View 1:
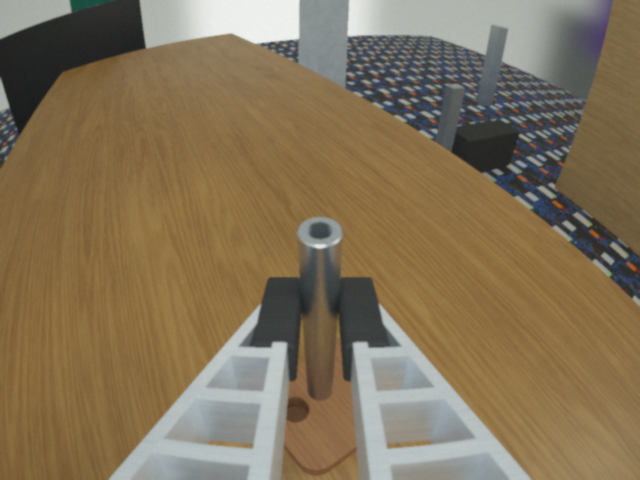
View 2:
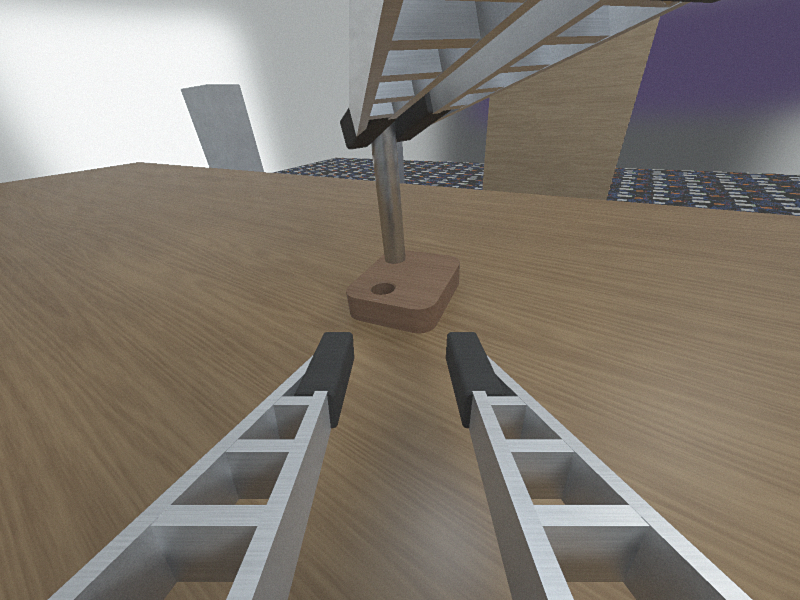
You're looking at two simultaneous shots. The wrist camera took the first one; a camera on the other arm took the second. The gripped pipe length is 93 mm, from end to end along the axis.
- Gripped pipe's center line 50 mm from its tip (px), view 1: (320, 328)
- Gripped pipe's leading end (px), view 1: (320, 389)
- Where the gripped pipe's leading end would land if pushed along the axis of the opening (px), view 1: (319, 399)

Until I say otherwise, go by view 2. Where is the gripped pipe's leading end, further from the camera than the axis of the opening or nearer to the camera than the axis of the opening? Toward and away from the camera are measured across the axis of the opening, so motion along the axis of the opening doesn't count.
Further

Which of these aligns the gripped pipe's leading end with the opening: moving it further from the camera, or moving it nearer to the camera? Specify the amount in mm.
Nearer, 9.6 mm
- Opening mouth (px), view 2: (382, 287)
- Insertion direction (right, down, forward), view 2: [0.06, 0.84, 0.54]
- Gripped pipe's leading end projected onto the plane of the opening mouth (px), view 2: (396, 277)
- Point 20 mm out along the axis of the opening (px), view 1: (293, 392)
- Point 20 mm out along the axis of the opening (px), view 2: (379, 253)
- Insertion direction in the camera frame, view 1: [-0.02, 0.74, 0.67]
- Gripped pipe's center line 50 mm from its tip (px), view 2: (385, 160)
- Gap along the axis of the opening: 11.8 mm
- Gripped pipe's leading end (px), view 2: (395, 259)
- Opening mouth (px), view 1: (294, 408)

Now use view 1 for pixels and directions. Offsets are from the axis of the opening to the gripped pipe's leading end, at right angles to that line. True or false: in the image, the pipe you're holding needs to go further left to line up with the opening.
True

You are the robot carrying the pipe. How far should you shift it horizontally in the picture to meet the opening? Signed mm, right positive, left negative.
-11.6 mm
